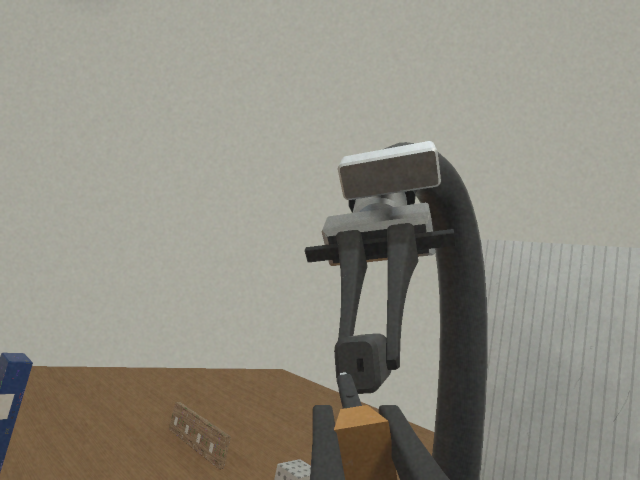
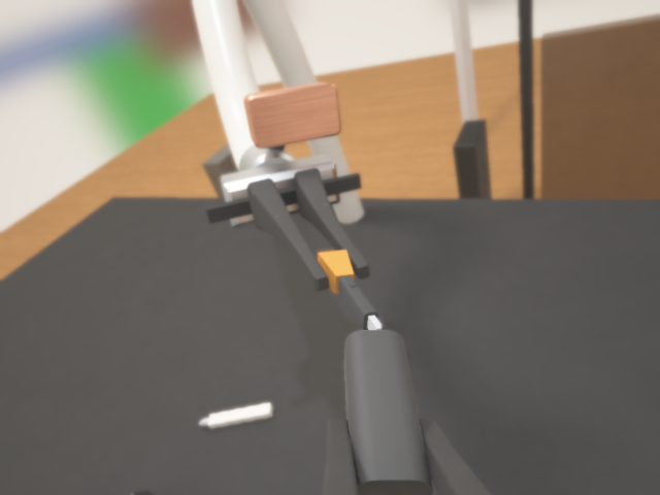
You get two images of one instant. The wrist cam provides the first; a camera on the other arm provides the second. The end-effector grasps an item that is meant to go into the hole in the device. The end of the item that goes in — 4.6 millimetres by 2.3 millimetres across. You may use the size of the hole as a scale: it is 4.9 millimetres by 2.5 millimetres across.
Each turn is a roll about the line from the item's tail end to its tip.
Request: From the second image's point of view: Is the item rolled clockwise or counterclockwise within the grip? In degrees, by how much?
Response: clockwise, 9°
